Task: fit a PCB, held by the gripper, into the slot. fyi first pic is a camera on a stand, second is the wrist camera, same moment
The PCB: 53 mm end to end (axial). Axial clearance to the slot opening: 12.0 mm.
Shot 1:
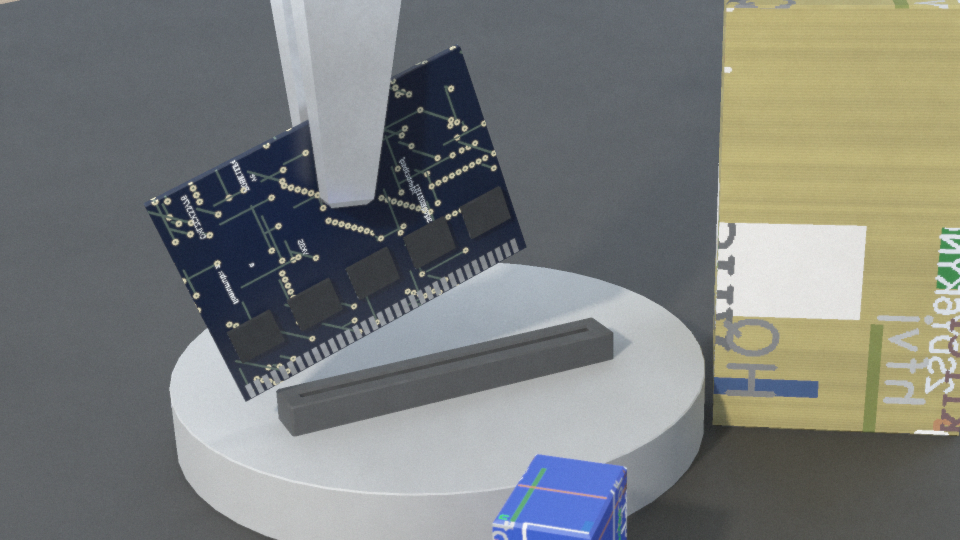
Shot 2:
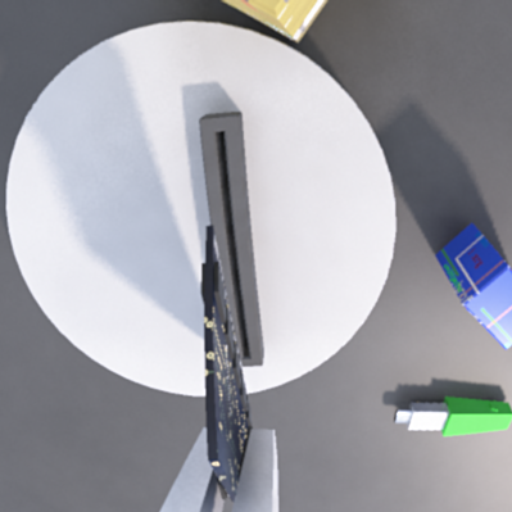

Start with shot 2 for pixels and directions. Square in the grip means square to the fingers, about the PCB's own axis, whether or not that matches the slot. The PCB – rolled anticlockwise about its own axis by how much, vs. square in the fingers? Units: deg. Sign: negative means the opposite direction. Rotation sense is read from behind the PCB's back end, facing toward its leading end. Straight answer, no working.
-2
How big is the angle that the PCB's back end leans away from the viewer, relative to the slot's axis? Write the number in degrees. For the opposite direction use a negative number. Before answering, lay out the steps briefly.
If it were straight, the PCB would be seen about 35° from end-on
It's seen about 52° from end-on
Its back end leans 52 - 35 = 17° away from the viewer, so its leading end points toward the viewer
Final answer: 17
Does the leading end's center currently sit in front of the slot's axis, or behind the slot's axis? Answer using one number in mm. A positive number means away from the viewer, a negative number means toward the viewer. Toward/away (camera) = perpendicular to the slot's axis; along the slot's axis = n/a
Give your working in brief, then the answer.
Shot 2: leading end at [229, 322], slot at [232, 257]
Shot 1: leading end at [388, 321], slot at [450, 359]
Let g be the gap along the axis, d the offset away from shot 2's camera, and s the offset to the right in shot 2
s ≈ 4.0 mm
In shot 2 it looks 17.3 mm out along the axis: 0.45 g + 0.89 d - 0.03 s = 17.3
In shot 1 it looks 8.8 mm out along the axis: 0.9 g - 0.02 d - 0.43 s = 8.8
Solving: g = 12.0 mm, d = 13.5 mm
Final answer: 13.5
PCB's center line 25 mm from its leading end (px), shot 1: [351, 232]
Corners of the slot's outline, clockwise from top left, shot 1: [302, 391], [583, 326], [588, 329], [305, 395]
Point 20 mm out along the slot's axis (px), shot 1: [447, 277]
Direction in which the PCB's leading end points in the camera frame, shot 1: [0.28, 0.77, 0.58]
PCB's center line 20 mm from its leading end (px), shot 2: [232, 386]
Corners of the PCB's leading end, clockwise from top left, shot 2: [207, 229], [214, 229], [245, 383], [241, 384]
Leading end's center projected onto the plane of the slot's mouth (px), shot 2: [235, 300]
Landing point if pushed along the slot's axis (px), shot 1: [391, 371]
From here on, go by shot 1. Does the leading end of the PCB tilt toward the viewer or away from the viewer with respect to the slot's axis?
Away
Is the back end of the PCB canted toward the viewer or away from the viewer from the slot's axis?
Toward
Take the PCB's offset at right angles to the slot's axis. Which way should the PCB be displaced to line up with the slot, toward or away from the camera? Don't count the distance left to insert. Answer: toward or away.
away
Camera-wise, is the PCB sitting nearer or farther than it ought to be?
nearer
